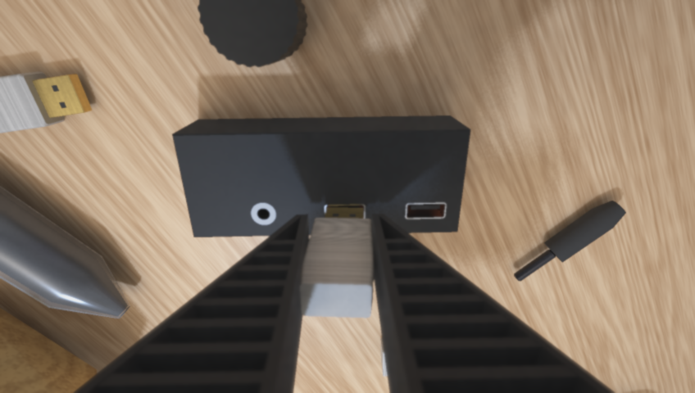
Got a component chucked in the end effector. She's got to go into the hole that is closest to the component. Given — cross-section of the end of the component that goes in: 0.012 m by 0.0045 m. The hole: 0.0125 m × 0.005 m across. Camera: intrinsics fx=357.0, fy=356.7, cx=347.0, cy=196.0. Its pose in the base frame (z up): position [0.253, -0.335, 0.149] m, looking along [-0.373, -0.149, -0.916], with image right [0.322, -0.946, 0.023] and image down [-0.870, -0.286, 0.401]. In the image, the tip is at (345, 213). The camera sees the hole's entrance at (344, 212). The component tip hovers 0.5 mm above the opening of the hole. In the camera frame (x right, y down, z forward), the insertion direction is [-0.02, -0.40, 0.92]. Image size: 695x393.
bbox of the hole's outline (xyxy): [325, 205, 364, 219]
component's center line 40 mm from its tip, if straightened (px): (348, 292)
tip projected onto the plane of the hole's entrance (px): (345, 212)

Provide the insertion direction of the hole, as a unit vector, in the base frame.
[0.00, 0.00, -1.00]

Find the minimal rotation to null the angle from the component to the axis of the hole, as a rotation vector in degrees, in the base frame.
[3, 1, 0]

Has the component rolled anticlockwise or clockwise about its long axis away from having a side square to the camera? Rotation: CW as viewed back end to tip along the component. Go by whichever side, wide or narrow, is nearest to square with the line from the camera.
anticlockwise

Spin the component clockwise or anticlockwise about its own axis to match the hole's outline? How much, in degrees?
anticlockwise, 1°

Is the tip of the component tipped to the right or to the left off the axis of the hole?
right

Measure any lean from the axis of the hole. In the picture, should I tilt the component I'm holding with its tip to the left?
Yes
